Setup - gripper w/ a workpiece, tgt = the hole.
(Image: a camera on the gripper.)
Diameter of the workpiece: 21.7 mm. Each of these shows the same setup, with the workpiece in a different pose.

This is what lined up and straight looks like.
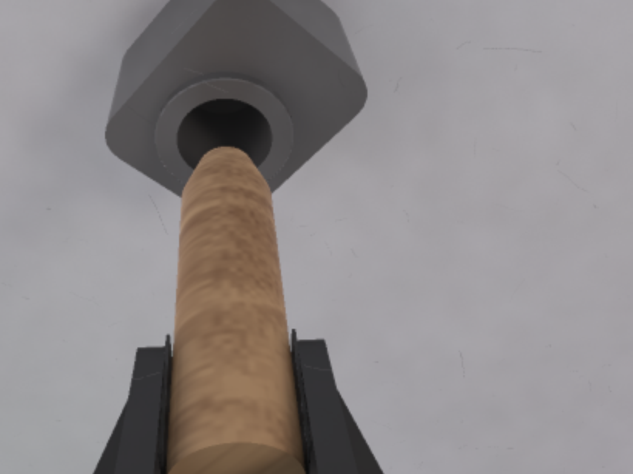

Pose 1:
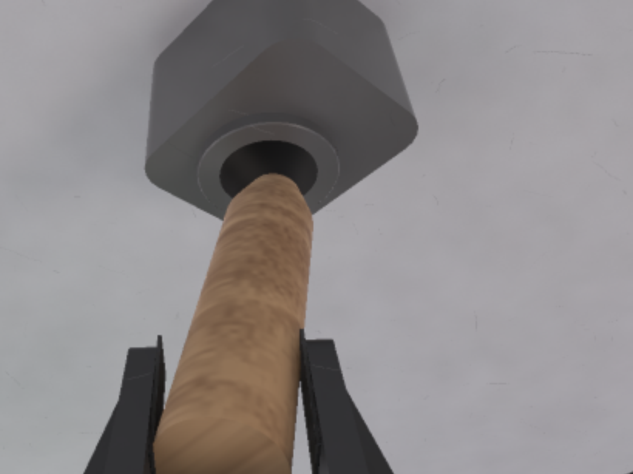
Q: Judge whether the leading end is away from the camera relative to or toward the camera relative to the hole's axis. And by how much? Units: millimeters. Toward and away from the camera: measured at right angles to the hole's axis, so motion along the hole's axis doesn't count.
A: 2.2 mm away
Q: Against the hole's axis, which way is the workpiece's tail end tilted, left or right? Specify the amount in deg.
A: 9° left
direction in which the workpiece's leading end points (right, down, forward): [0.13, -0.42, 0.90]

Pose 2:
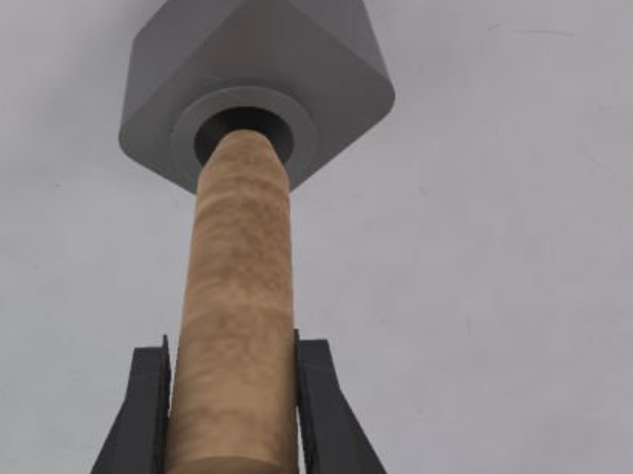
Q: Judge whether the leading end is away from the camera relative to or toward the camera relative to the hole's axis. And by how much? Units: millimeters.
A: 2.8 mm toward
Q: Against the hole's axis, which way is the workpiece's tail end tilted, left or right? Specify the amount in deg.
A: 4° left
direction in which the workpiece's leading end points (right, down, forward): [0.02, -0.62, 0.79]

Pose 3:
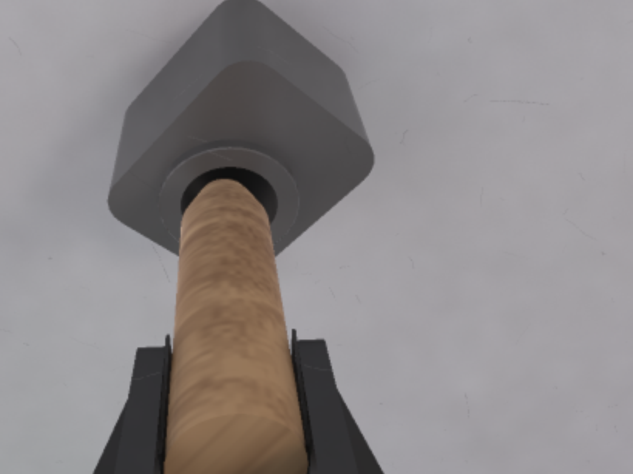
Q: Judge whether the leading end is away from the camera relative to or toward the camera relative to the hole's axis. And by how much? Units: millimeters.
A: 3.4 mm toward
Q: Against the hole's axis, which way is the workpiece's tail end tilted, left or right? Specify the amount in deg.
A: 1° right
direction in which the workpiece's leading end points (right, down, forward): [-0.06, -0.39, 0.92]

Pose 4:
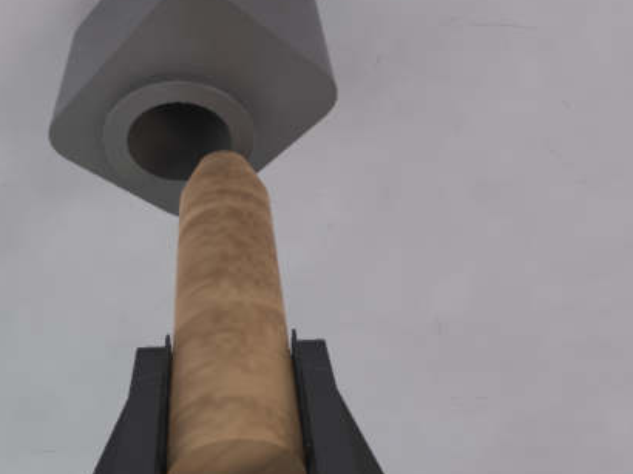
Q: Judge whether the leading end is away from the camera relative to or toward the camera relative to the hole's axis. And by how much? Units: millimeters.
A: 9.1 mm away
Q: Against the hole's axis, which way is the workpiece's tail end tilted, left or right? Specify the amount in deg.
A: 0°
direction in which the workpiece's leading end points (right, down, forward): [-0.06, -0.52, 0.85]

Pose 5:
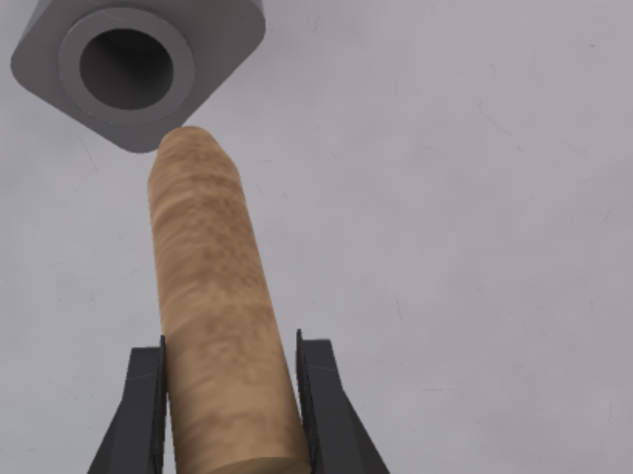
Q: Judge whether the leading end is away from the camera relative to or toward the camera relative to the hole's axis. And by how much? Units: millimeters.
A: 2.0 mm away
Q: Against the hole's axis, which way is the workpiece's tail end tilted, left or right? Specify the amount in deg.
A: 8° right
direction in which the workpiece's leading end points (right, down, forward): [-0.19, -0.63, 0.75]

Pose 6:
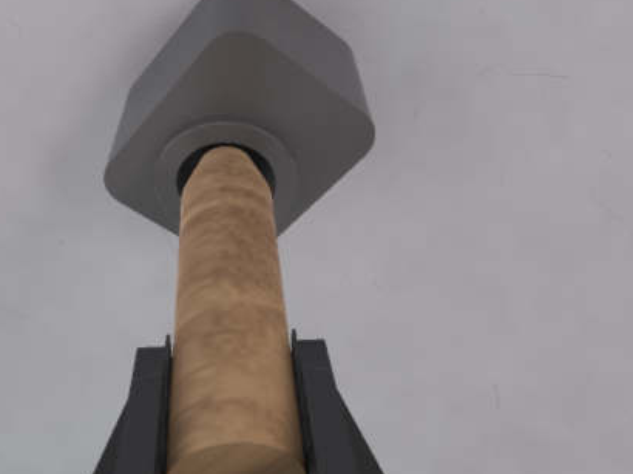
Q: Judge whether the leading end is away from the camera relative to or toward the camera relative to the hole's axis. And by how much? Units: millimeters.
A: 5.5 mm toward
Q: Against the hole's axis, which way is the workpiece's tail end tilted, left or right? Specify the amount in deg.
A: 3° right
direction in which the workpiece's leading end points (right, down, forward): [-0.05, -0.54, 0.84]
